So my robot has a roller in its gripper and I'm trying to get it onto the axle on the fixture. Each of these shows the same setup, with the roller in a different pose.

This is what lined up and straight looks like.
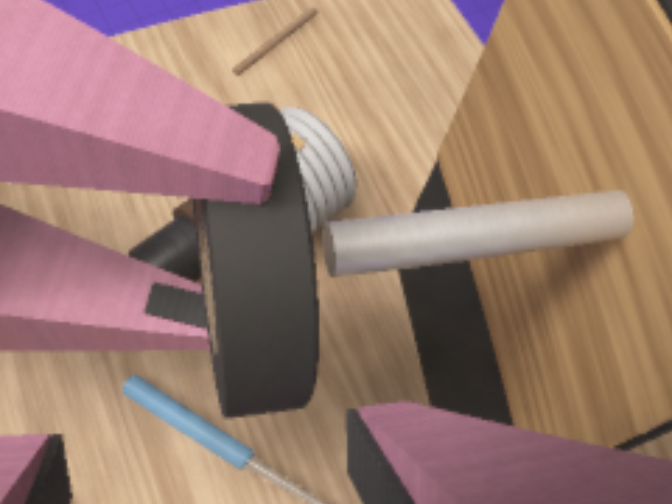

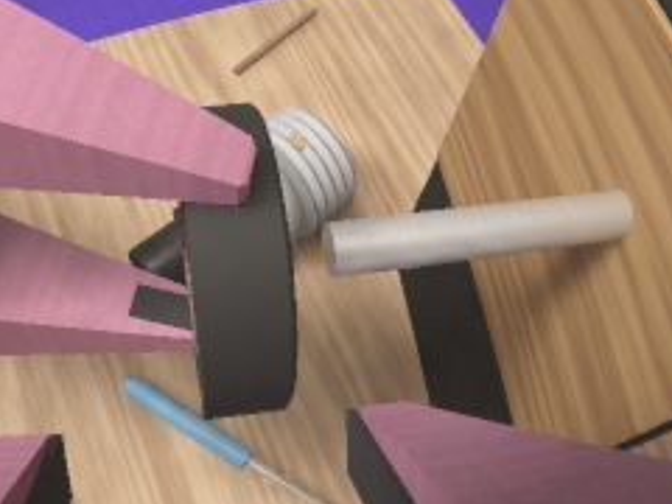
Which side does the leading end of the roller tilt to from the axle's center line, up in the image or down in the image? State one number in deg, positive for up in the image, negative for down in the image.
0

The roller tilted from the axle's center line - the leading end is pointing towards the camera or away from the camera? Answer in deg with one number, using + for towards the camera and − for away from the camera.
0

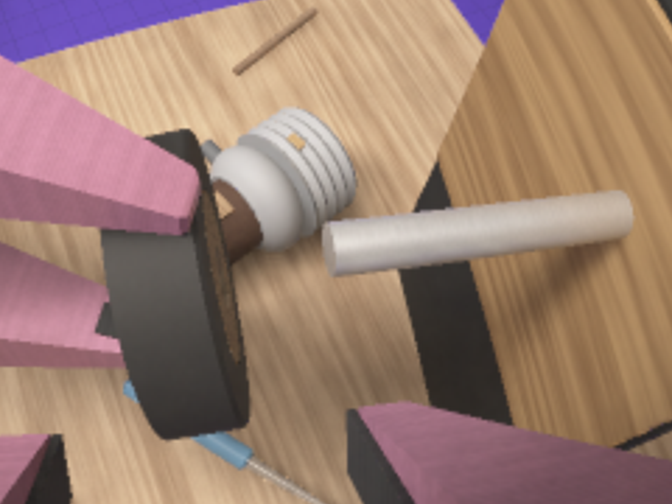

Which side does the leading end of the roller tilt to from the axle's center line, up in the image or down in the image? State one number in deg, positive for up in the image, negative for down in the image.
4

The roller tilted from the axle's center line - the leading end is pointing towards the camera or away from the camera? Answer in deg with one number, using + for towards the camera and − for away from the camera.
9

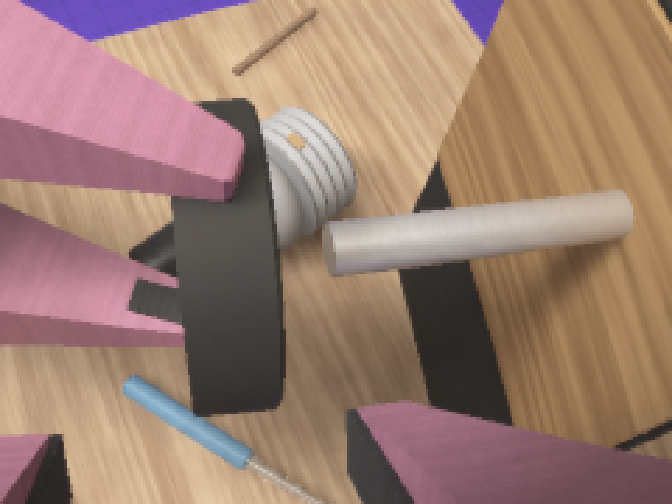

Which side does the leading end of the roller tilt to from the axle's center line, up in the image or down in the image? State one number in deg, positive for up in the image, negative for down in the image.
-1

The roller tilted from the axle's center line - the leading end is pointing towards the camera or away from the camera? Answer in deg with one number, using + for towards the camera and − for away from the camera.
2

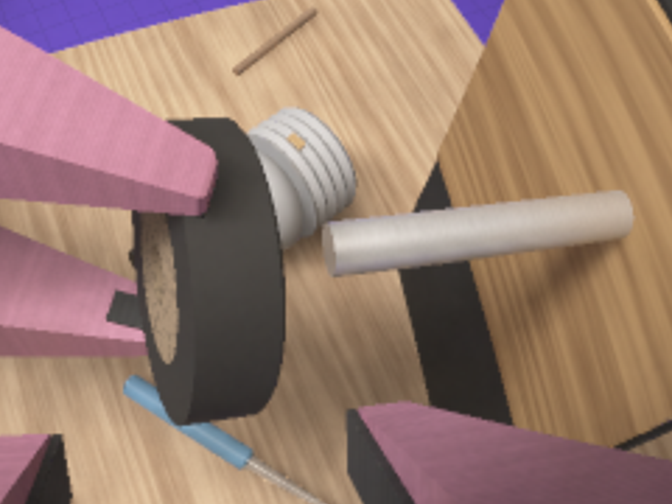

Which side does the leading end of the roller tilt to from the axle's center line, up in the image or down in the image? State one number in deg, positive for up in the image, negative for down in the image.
-1

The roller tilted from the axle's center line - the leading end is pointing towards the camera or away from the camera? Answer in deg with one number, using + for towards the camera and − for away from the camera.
-11

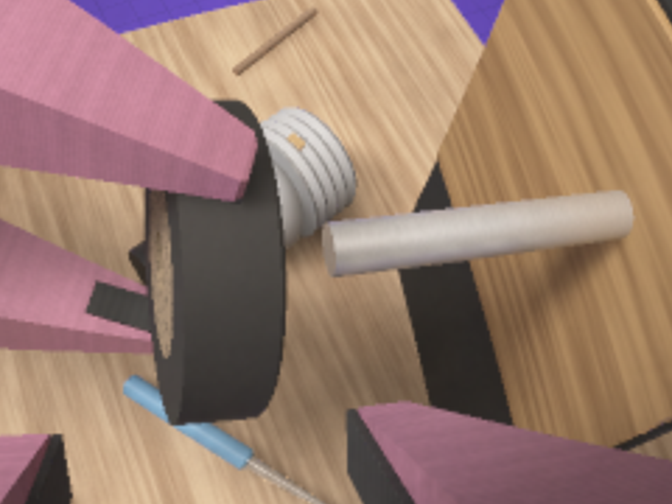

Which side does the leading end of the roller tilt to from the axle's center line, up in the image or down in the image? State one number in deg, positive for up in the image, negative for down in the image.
-3

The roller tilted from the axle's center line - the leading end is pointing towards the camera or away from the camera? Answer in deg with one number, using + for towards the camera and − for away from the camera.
-7

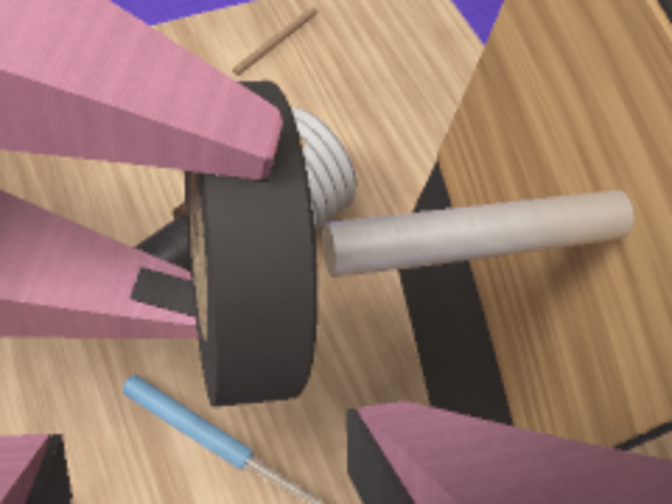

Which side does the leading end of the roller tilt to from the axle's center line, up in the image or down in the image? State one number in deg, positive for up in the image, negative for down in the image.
-2

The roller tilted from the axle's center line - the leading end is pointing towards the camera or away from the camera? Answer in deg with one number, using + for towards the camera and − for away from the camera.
-2

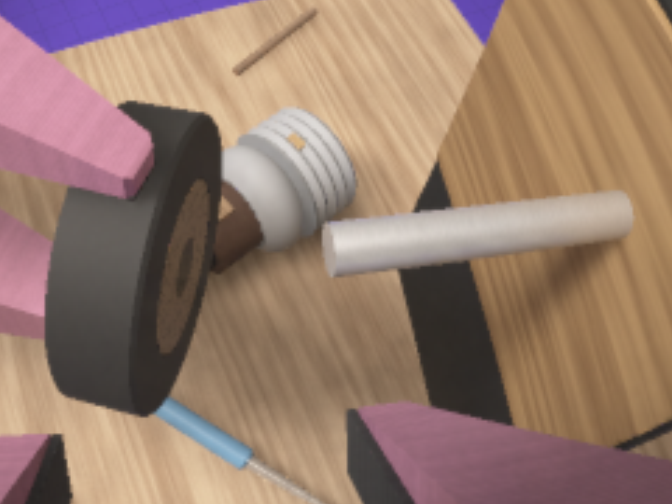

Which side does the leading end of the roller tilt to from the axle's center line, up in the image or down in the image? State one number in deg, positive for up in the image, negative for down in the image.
-18

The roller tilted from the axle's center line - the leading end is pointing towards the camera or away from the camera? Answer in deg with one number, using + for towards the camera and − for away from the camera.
13
